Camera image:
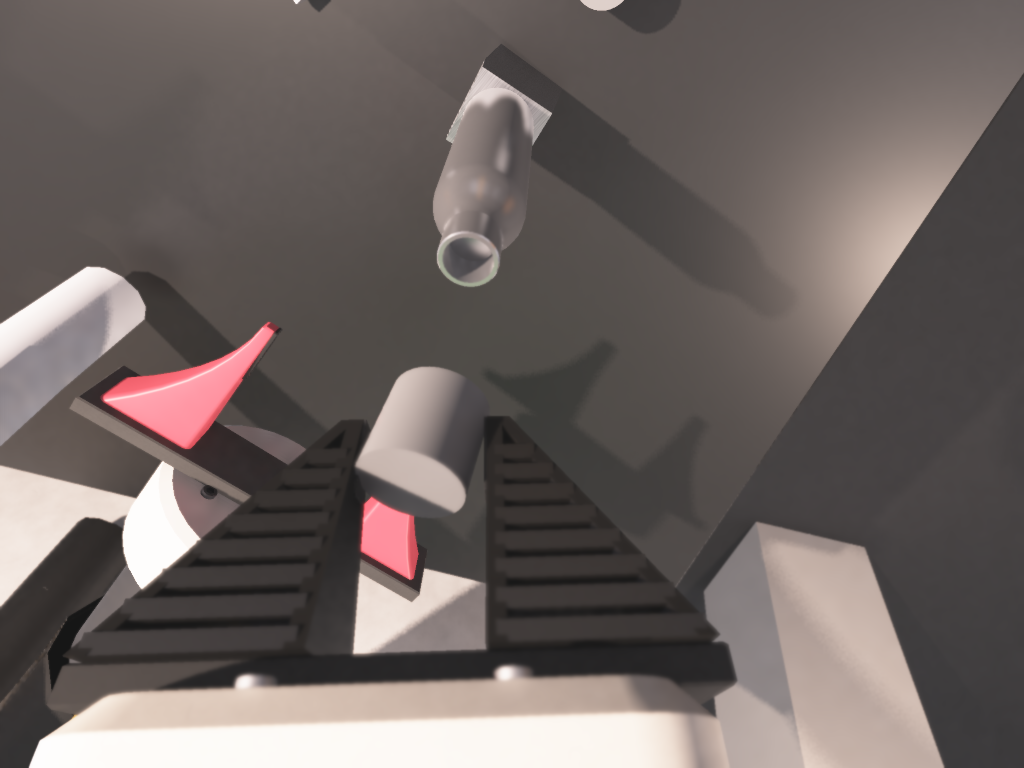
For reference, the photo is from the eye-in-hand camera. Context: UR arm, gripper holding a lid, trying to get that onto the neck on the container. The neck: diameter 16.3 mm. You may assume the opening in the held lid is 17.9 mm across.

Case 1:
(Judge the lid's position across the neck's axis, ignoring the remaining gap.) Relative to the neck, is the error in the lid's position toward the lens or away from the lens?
Away from the lens
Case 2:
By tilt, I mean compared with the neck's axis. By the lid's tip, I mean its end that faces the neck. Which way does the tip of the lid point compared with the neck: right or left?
Right
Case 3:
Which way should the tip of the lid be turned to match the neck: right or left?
Left
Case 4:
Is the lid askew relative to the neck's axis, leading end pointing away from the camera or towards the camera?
Towards
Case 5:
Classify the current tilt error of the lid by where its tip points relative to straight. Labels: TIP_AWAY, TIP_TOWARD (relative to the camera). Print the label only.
TIP_TOWARD
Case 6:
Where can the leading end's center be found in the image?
[441, 403]
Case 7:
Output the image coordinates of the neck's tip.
[468, 260]
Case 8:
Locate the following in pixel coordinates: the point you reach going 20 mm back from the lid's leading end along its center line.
[414, 474]
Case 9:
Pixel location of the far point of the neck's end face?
[462, 286]
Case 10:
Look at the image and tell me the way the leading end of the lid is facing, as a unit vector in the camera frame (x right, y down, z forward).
[0.19, -0.69, 0.70]
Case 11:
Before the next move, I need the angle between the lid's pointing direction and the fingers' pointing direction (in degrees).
15°
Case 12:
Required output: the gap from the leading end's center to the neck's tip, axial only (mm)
38.8 mm
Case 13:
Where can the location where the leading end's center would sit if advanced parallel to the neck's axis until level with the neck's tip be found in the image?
[463, 302]
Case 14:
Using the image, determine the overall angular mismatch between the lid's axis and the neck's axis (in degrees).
7°
